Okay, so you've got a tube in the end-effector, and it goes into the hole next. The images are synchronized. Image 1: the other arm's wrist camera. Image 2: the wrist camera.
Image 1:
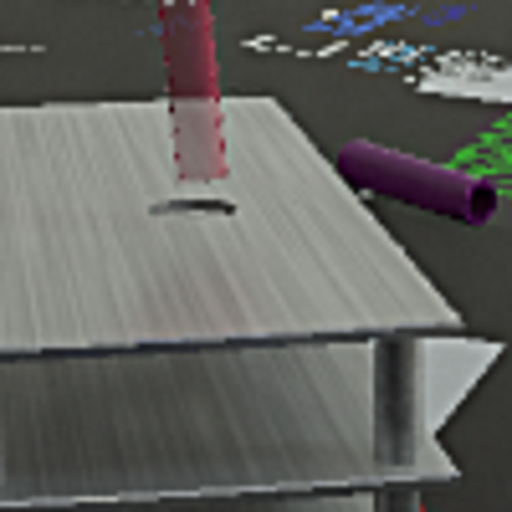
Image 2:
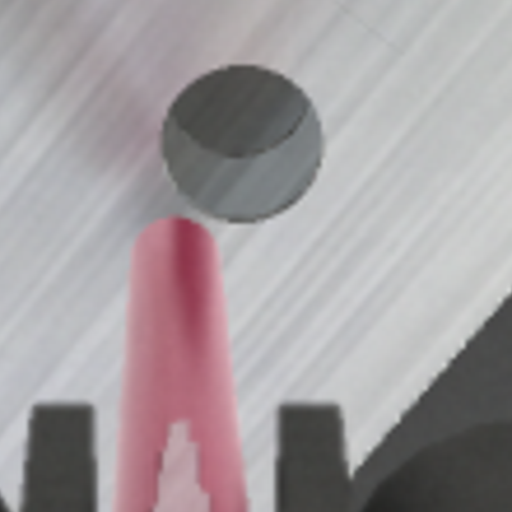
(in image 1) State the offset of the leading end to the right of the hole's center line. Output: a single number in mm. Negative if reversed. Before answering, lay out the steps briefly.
Leading end at (202, 177), hole at (192, 209)
Gap along the axis ≈ 5.8 mm
Pushed straight in, it lands at (203, 225)
Its miss has a component of 10.8 px to the right
Scale that way ≈ 8.27 px/mm
Offset = 10.8 / 8.27 = 1.3 mm
Answer: +1.3
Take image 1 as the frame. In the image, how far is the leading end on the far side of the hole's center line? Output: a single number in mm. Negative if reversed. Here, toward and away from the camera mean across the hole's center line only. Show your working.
Image 1: leading end at (202, 177), hole at (192, 209)
Image 2: leading end at (175, 261), hole at (242, 145)
Let g be the gap along the axis, d the offset away from image 1's camera, and s the offset to the right in image 1
s ≈ 1.3 mm
In image 1 it looks 3.8 mm out along the axis: 0.97 g + 0.25 d = 3.8
In image 2 it looks -5.0 mm across the axis (right is positive): 0.76 d + 0.65 s = -5.0
Solving: g = 5.9 mm, d = -7.7 mm
Answer: -7.7
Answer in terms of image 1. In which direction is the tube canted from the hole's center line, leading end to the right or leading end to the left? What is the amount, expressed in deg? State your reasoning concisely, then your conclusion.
Leading end at (202, 177)
10 mm back along its center line: (193, 94)
If it were straight, that would be at (200, 94)
The difference has a component of 7.1 px to the left
At about 8.5 px/mm, that's 7.1 / 8.5 = 0.8 mm
Its rear end leans asin(0.8 / 10) = 5° that way, so its leading end points to the right
Answer: 5 degrees right
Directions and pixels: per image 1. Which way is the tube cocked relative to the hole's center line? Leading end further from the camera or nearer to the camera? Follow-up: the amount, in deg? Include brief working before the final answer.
If it were straight, the tube would be seen about 77° from end-on
It's seen about 82° from end-on
Its rear end leans 82 - 77 = 5° further from the camera, so its leading end points nearer to the camera
Answer: 5 degrees nearer
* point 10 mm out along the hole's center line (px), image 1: (190, 130)
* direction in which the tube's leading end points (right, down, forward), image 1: [0.11, 0.99, 0.13]
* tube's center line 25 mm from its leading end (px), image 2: (176, 344)
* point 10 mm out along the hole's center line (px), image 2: (245, 187)
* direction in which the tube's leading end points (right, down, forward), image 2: [-0.01, -0.25, 0.97]
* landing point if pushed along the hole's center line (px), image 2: (175, 235)
